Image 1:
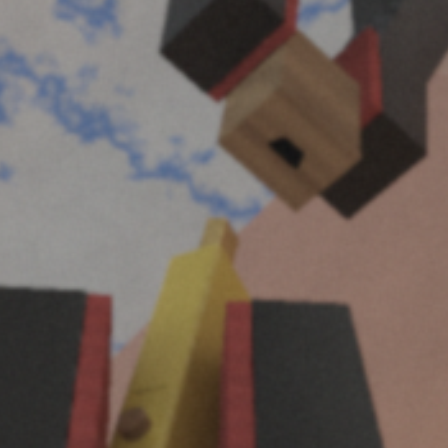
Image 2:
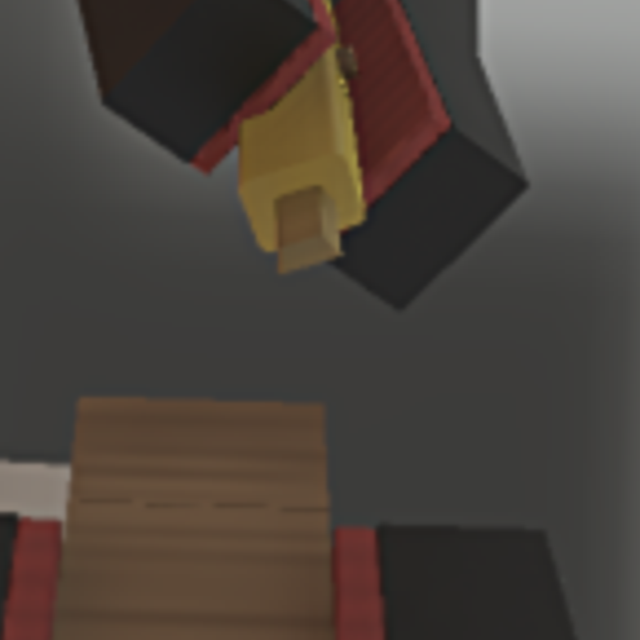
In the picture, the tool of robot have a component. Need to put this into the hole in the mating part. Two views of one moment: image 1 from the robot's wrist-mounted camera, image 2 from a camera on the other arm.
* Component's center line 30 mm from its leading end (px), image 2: (294, 104)
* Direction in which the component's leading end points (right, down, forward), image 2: [-0.02, 0.39, -0.92]
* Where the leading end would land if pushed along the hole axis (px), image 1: (243, 120)
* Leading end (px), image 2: (305, 253)

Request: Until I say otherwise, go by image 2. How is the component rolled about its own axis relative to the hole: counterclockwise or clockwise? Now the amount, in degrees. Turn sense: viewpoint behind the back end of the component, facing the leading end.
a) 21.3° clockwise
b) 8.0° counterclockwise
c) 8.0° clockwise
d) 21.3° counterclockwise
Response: a

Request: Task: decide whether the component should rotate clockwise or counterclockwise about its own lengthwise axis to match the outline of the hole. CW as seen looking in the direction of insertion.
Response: Counterclockwise
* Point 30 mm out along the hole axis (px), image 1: (276, 273)
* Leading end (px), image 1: (224, 231)
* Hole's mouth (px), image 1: (288, 151)

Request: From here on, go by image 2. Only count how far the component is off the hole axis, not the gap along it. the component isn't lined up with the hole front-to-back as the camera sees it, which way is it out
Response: back, away from the camera

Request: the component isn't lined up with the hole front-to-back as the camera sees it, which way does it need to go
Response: forward, toward the camera
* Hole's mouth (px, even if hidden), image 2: (198, 479)

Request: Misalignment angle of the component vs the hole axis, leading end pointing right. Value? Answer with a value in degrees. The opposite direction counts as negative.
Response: 0.5
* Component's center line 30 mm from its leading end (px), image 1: (172, 418)
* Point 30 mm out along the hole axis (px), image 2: (206, 229)
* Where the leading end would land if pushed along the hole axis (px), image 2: (315, 494)
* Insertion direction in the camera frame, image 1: [0.11, -0.42, 0.90]

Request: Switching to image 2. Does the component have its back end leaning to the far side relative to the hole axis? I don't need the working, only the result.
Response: Yes

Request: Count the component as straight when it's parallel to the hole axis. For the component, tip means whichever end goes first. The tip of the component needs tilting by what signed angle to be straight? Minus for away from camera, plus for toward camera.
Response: -6.9°

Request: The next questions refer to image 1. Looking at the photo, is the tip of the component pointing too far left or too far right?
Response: It's pointing too far right.

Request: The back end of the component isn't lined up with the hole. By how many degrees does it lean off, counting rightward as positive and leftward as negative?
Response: -4.0°
